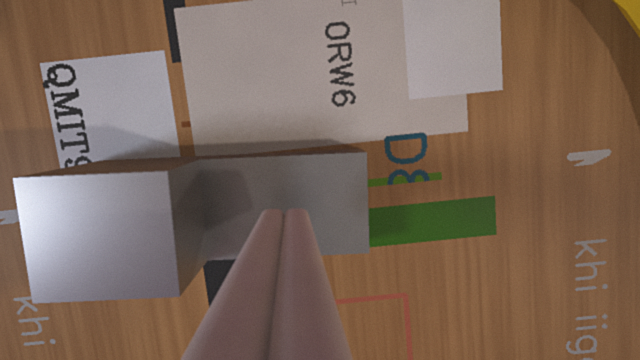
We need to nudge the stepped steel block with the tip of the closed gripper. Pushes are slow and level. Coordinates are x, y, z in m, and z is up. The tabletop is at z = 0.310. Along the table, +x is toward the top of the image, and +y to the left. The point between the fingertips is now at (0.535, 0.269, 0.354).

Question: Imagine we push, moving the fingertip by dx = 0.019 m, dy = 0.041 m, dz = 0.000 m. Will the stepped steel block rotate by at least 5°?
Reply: Yes.
